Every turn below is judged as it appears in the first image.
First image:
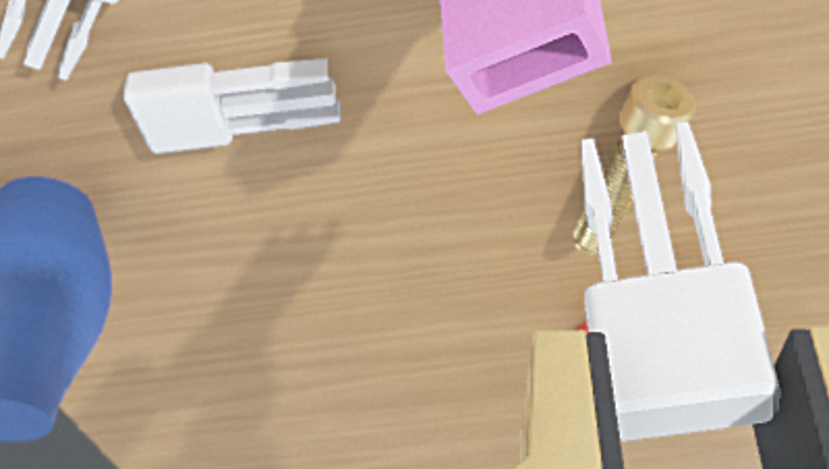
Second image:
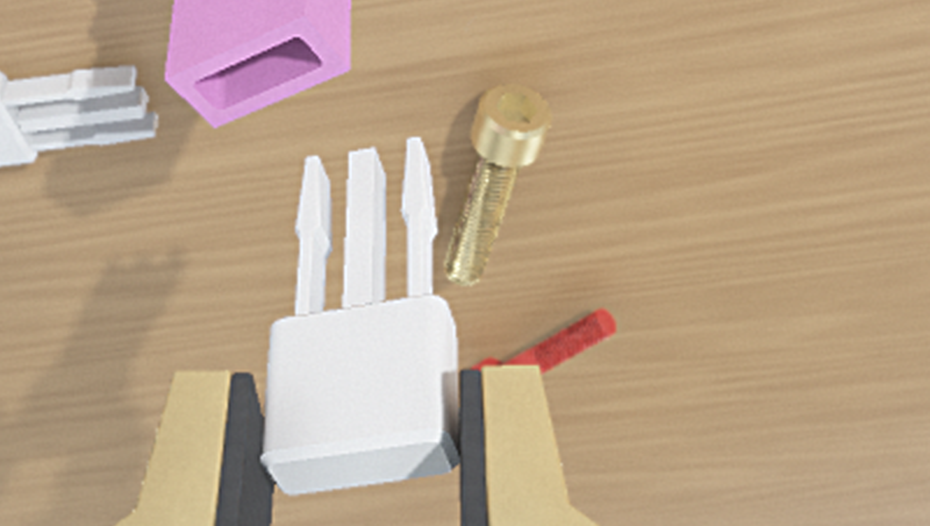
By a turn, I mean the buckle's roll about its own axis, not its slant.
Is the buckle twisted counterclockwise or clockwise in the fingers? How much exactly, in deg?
counterclockwise, 13°
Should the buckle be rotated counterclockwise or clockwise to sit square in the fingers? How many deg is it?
clockwise, 13°
